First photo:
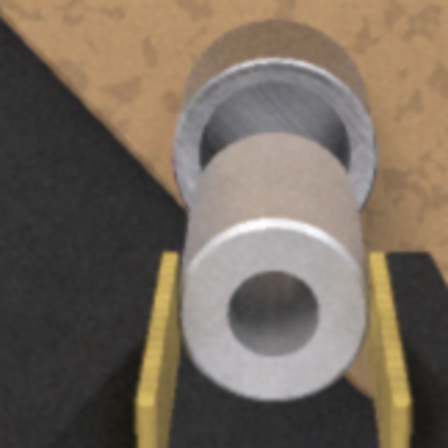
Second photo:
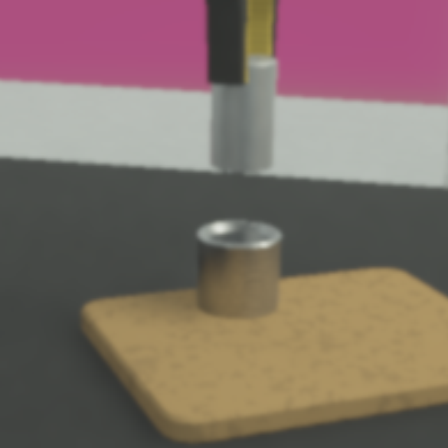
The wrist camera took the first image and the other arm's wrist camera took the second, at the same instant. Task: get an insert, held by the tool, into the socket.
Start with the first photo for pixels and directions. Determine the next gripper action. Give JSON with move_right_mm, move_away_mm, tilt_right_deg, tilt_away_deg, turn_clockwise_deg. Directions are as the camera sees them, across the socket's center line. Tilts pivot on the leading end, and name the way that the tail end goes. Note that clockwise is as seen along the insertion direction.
{"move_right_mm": 0.0, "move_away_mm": 0.1, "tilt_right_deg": 0, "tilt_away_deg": 0, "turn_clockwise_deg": 0}
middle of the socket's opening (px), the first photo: (274, 160)
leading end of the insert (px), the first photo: (274, 213)
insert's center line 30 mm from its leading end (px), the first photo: (273, 312)
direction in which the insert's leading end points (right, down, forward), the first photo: [0.00, -0.35, 0.94]
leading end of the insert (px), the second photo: (241, 164)
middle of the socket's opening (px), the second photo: (239, 233)
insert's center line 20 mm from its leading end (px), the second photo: (243, 96)
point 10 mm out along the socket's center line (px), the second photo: (240, 200)
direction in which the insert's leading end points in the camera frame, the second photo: [-0.02, 0.93, 0.36]
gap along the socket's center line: 20.8 mm
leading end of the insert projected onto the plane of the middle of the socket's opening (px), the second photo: (239, 233)
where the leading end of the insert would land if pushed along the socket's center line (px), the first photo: (274, 160)

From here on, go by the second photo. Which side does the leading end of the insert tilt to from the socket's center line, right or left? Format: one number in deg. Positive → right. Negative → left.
0
